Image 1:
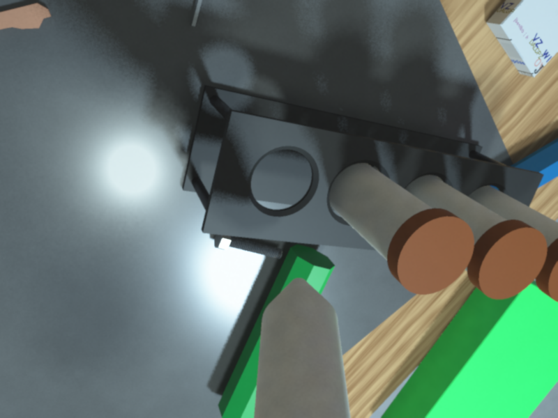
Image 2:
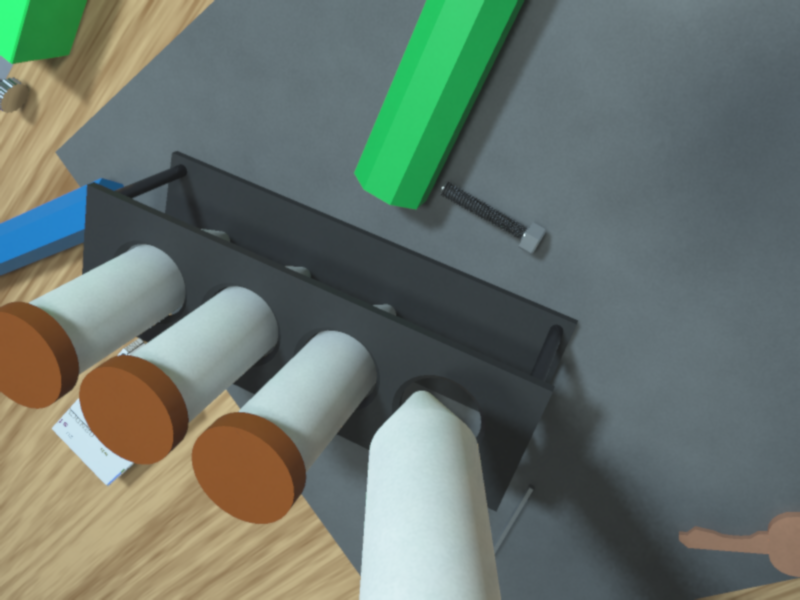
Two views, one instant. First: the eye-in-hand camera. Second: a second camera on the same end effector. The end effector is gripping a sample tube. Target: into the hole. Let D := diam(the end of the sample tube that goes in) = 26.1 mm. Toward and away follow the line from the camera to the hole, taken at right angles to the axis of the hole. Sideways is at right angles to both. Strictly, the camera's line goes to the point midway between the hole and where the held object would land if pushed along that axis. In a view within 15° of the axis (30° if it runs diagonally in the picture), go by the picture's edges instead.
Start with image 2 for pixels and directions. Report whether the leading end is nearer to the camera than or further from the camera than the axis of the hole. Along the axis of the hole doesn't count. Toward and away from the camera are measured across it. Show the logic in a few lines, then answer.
Image 2: leading end at (421,401), hole at (437,418)
Image 1: leading end at (298,285), hole at (284,182)
Let g be the gap along the axis, d the offset away from image 2's camera, and s the offset to the right in image 2
s ≈ -6.4 mm
In image 2 it looks -1.7 mm out along the axis: 0.61 g + 0.79 d + 0.02 s = -1.7
In image 1 it looks 32.6 mm out along the axis: 0.49 g - 0.38 d - 0.79 s = 32.6
Solving: g = 34.2 mm, d = -28.4 mm
=> nearer

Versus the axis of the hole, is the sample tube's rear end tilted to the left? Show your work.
Leading end at (421,401)
50 mm back along its center line: (427,534)
If it were straight, that would be at (343,523)
The difference has a component of 77.0 px to the right
At about 4.86 px/mm, that's 77.0 / 4.86 = 15.8 mm
Its rear end leans asin(15.8 / 50) = 18° that way, so its leading end points to the left
=> no
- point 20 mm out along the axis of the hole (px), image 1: (301,200)
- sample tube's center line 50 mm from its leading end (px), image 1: (301,378)
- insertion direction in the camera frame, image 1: [-0.33, -0.40, 0.85]
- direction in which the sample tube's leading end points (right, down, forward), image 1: [0.02, -0.42, 0.91]
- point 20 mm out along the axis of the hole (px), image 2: (417,453)
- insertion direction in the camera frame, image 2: [0.35, -0.40, 0.85]
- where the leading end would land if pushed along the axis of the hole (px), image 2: (458,343)
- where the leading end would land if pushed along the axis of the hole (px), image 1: (270,244)

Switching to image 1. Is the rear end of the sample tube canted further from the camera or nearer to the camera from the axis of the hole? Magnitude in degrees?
nearer, 12°

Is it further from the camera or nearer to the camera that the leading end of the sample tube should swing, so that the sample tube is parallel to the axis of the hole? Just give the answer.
nearer
